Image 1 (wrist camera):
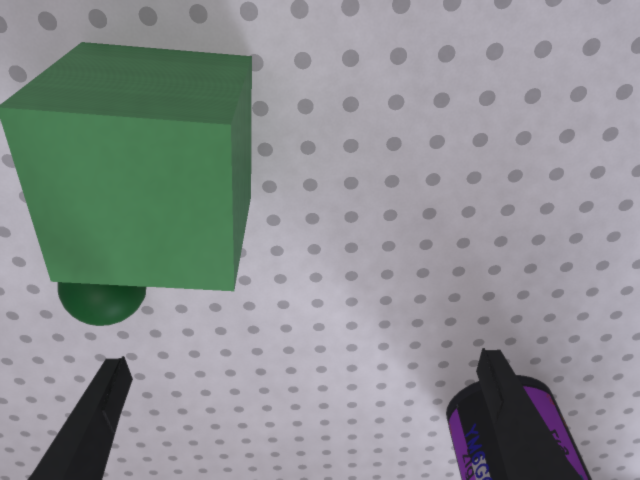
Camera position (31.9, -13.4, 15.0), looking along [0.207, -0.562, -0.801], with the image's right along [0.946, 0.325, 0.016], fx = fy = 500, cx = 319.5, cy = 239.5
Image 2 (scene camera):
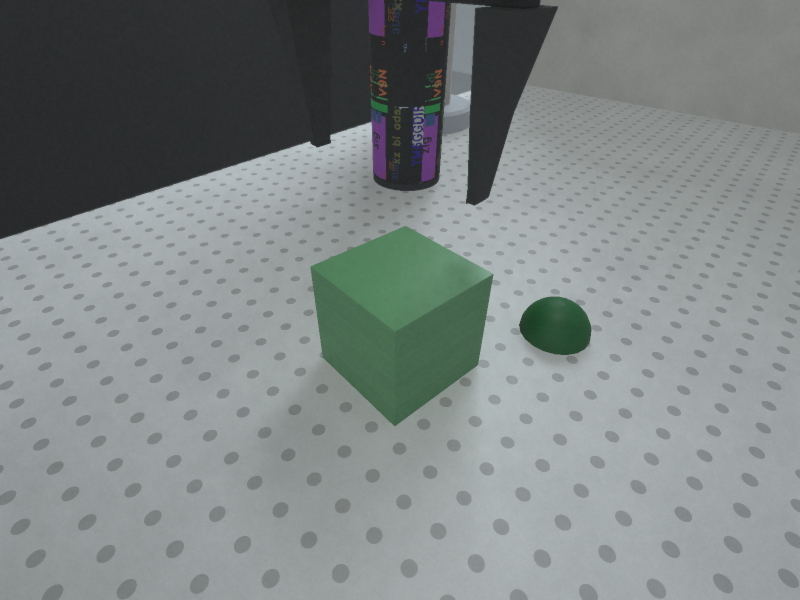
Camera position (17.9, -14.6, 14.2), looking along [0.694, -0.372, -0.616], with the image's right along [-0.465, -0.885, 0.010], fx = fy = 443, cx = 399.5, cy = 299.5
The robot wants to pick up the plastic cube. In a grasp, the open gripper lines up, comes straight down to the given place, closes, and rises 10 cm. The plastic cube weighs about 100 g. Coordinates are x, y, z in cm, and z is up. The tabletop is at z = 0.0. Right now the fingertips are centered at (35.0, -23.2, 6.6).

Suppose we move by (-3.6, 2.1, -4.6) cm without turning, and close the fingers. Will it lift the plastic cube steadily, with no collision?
Yes

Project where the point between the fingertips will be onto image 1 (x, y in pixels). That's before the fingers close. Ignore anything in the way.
(211, 167)

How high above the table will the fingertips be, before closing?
2.0 cm

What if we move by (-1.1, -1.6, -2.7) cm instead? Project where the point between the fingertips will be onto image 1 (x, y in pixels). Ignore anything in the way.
(254, 320)

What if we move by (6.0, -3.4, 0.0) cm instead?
(451, 467)

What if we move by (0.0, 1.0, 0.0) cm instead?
(316, 339)

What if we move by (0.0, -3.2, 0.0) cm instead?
(270, 431)

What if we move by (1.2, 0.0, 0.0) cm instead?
(348, 372)
